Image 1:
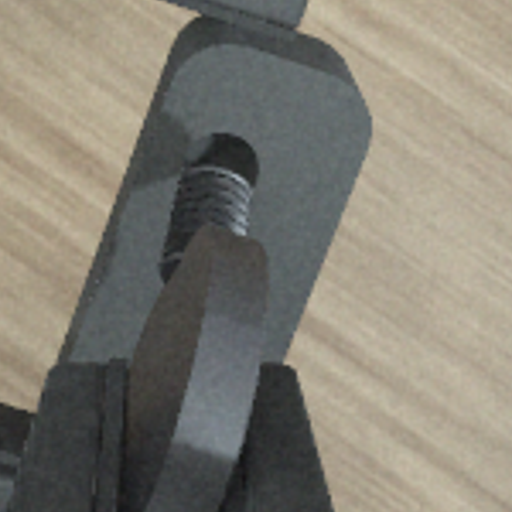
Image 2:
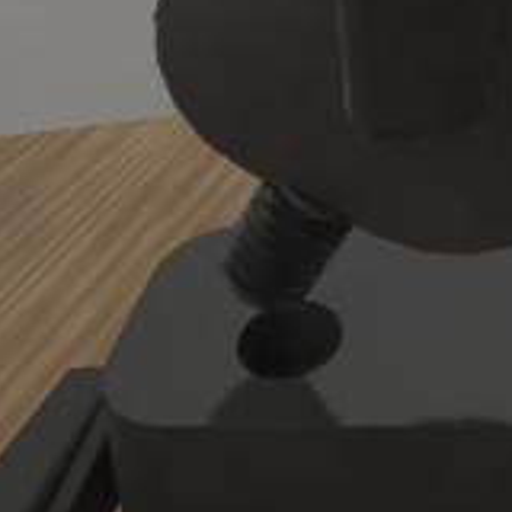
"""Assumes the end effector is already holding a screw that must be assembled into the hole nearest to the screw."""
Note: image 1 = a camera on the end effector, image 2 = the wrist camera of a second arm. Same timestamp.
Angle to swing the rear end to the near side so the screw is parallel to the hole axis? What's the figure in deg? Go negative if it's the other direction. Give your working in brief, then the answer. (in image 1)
Tip at (216, 187)
30 mm back along its center line: (166, 440)
If it were straight, that would be at (227, 339)
The difference has a component of 125.2 px to the far side
At about 9.14 px/mm, that's 125.2 / 9.14 = 13.7 mm
Its rear end leans asin(13.7 / 30) = 27° that way, so its tip points to the near side
Final answer: 27
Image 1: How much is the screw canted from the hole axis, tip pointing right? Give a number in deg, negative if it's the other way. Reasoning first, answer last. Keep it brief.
Tip at (216, 187)
30 mm back along its center line: (166, 440)
If it were straight, that would be at (227, 339)
The difference has a component of 72.4 px left
At about 10.05 px/mm, that's 72.4 / 10.05 = 7.2 mm
Its rear end leans asin(7.2 / 30) = 14° that way, so its tip points right
Final answer: 14
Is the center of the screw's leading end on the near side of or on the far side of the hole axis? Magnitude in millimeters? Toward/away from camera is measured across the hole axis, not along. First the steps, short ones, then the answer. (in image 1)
Image 1: tip at (216, 187), hole at (220, 169)
Image 2: tip at (263, 272), hole at (290, 337)
Let g be the gap along the axis, d the offset away from image 1's camera, and s the offset to the right in image 1
s ≈ -0.7 mm
In image 1 it looks 2.1 mm out along the axis: 0.45 g + 0.9 d + 0.01 s = 2.1
In image 2 it looks 6.2 mm out along the axis: 0.75 g + 0.11 d + 0.66 s = 6.2
Solving: g = 9.2 mm, d = -2.3 mm
Final answer: Near side, 2.3 mm
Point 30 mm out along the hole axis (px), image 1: (232, 301)
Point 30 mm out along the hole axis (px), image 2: (271, 75)
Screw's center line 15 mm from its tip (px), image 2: (334, 160)
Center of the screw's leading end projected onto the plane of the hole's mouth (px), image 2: (269, 349)
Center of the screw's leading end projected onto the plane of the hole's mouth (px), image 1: (214, 154)
